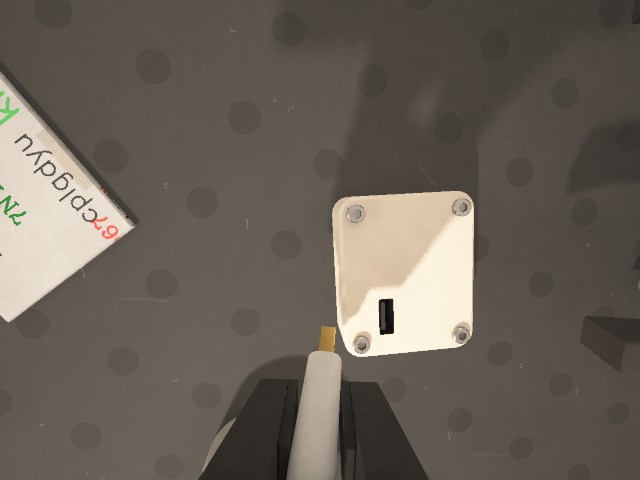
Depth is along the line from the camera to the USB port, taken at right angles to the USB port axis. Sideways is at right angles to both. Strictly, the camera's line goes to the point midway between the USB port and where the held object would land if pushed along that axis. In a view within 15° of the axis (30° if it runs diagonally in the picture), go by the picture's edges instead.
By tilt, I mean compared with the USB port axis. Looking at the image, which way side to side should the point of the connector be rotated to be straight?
Left
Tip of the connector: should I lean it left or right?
Left.
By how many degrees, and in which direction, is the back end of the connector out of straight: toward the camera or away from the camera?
9°, away from the camera
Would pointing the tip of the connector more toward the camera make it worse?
Yes
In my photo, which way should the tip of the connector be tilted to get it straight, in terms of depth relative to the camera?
Away from the camera
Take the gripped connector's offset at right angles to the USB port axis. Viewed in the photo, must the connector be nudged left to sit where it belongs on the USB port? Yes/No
No
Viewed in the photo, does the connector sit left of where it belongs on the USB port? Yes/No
Yes
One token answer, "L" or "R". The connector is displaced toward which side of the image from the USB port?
L
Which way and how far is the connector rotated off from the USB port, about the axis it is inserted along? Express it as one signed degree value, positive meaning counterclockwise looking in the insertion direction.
-5°
